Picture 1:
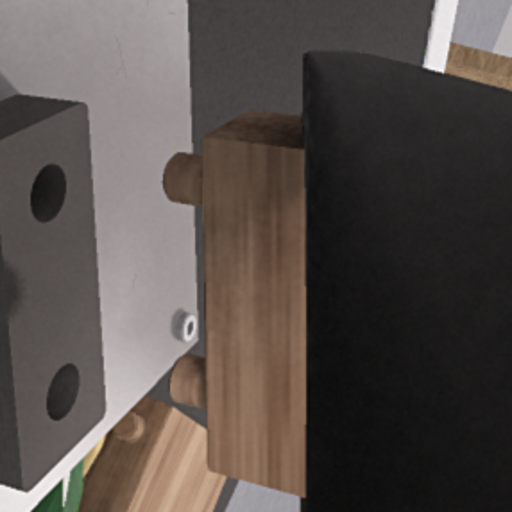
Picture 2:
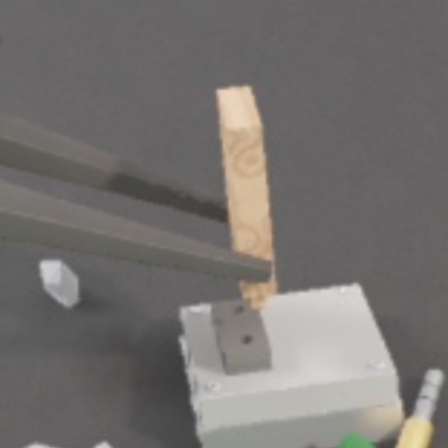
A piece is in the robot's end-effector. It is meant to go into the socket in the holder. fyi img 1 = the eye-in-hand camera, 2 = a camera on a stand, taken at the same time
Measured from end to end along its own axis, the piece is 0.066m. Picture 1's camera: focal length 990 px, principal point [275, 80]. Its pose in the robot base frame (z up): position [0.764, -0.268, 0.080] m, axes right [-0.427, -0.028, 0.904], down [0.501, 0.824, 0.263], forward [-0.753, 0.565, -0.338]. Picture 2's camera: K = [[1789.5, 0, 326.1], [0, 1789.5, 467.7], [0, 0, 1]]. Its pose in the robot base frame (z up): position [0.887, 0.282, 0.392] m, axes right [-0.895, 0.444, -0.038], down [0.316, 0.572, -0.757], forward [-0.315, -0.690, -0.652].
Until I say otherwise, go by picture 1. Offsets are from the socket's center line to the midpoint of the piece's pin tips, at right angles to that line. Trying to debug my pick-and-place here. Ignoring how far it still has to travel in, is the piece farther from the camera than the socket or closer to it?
Farther
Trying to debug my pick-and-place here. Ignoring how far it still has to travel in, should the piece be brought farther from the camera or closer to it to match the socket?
Closer
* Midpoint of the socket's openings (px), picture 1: [56, 295]
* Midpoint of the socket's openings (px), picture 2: [239, 324]
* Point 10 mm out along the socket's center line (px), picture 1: [134, 312]
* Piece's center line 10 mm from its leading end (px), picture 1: [256, 295]
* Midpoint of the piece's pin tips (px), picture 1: [174, 278]
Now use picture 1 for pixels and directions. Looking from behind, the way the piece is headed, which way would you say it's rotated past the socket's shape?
Clockwise.
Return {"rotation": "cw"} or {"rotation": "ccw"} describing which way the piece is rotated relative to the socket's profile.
{"rotation": "cw"}
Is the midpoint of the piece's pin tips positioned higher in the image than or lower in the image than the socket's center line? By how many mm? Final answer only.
Higher, 4.4 mm
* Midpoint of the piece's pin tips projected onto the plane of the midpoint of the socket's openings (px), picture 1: [90, 261]
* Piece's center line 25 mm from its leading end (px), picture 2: [249, 224]
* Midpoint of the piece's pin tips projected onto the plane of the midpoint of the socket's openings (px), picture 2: [258, 320]
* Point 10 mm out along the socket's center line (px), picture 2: [237, 298]
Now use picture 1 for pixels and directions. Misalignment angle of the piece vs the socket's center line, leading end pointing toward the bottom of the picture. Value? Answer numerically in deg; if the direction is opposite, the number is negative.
0
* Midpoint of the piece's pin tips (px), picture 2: [256, 291]
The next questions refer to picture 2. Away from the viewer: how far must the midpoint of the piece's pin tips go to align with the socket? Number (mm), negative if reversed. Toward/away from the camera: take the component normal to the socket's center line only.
-1.6
